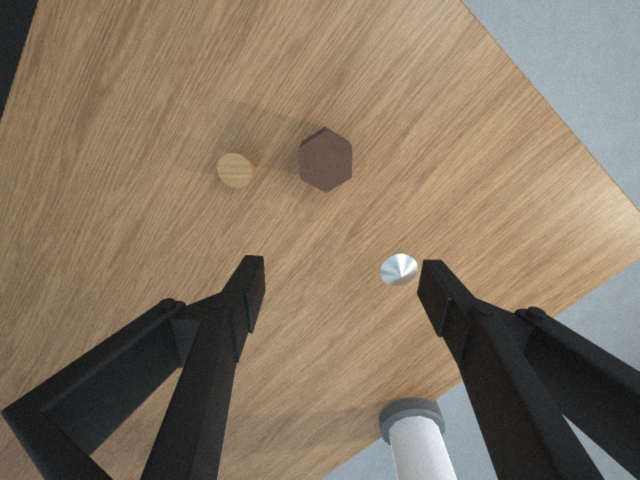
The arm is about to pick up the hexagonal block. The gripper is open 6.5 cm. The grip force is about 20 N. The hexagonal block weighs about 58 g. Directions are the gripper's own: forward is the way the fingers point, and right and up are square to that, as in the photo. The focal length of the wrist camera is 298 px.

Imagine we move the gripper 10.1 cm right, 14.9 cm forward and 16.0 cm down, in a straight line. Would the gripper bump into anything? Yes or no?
No

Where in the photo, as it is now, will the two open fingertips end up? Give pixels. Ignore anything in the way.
[388, 328] and [447, 329]

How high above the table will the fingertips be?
2.5 cm

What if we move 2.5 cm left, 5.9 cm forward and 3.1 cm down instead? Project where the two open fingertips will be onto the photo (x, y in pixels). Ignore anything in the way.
[244, 264] and [345, 267]

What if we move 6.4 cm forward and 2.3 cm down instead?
[284, 250] and [384, 253]

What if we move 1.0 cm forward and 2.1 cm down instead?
[270, 299] and [406, 302]

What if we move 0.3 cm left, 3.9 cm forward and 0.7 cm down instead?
[272, 247] and [390, 250]
